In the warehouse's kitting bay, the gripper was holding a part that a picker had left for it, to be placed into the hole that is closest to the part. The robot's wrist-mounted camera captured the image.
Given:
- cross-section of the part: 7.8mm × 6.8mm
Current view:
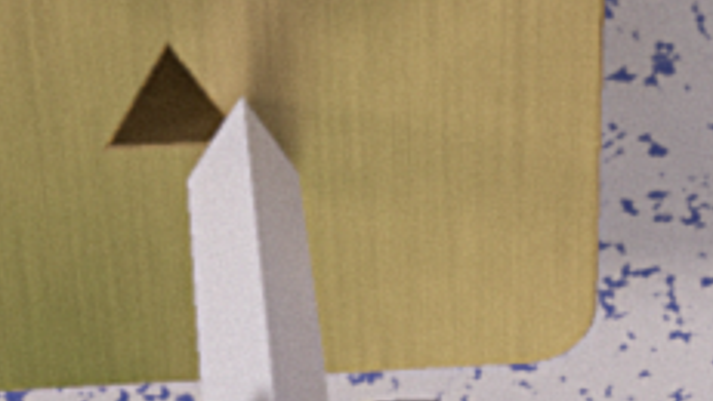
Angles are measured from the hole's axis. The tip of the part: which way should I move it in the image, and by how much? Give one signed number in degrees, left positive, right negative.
-4°
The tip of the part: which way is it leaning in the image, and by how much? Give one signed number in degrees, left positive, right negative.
4°
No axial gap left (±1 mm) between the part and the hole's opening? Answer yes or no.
yes
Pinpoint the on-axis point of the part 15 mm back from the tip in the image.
(256, 277)
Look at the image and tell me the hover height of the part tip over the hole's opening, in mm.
0.4
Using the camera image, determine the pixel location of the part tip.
(243, 150)
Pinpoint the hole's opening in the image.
(173, 113)
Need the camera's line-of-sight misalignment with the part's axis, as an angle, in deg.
34
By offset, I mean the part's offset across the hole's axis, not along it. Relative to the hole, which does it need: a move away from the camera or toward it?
toward
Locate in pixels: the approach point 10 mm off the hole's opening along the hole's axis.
(168, 194)
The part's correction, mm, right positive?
-5.0 mm
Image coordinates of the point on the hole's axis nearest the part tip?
(172, 116)
